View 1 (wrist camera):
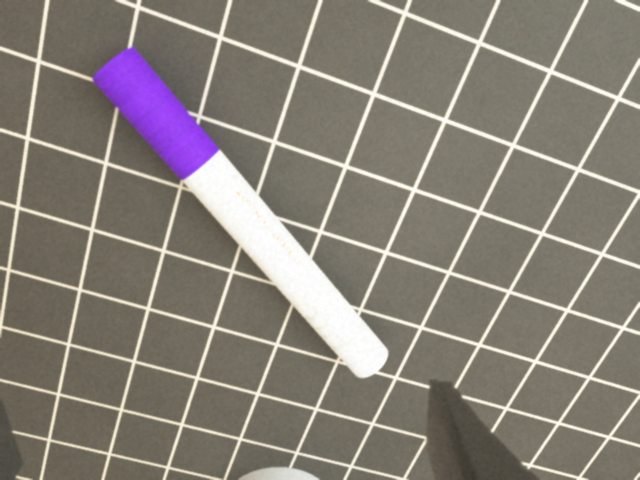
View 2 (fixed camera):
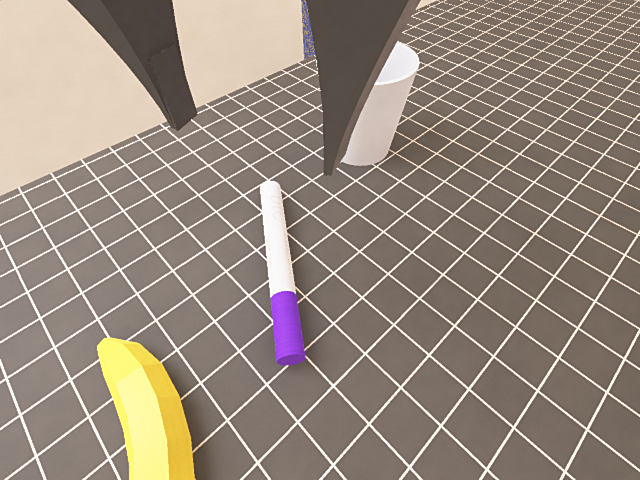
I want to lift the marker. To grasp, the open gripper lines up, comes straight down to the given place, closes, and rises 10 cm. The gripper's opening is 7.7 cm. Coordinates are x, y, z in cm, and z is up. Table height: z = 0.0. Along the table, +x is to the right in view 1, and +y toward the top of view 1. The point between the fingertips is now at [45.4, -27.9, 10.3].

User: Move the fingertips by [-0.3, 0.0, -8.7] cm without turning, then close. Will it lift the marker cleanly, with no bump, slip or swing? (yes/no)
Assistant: no

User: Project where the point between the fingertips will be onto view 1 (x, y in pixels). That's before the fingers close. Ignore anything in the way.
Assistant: [248, 237]

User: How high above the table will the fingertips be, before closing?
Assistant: 1.6 cm

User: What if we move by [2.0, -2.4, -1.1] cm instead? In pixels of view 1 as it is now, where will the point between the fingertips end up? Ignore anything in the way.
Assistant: [325, 469]

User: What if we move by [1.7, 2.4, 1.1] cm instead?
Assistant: [311, 348]
